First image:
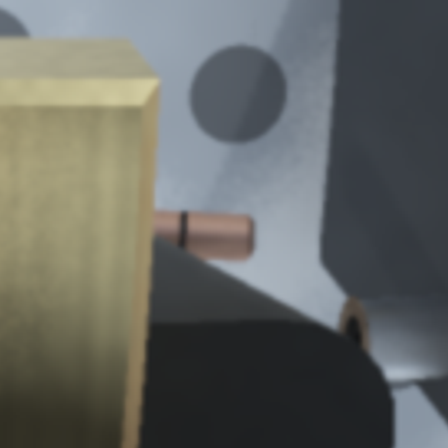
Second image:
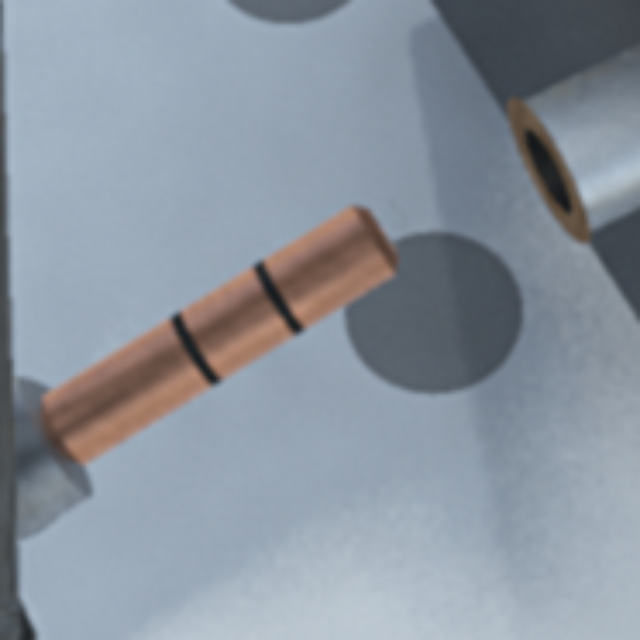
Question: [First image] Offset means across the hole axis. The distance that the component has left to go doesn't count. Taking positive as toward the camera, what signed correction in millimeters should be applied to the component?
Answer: +10.4 mm
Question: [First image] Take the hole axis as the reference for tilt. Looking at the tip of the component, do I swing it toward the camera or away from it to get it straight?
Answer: Away
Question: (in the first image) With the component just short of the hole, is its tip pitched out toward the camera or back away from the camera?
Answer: Out toward the camera
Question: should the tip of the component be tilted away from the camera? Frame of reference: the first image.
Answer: yes
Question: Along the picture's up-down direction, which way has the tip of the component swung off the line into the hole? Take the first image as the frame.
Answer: Downward
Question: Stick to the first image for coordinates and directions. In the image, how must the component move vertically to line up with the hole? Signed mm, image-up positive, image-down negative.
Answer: -13.9 mm
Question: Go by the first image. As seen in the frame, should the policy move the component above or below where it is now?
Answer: Below
